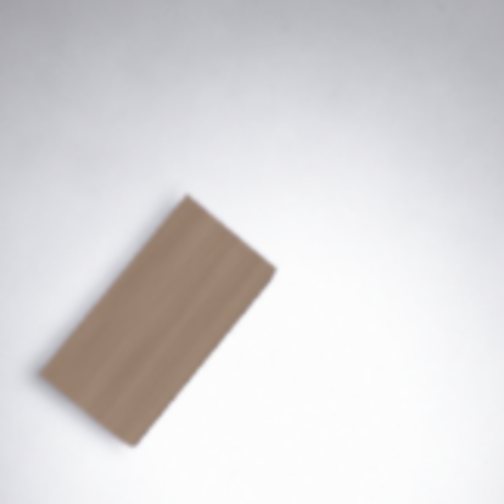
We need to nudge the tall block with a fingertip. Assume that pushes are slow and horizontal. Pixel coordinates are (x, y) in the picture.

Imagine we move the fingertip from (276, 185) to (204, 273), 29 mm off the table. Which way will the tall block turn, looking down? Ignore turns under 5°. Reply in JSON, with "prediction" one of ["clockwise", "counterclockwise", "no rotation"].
{"prediction": "no rotation"}
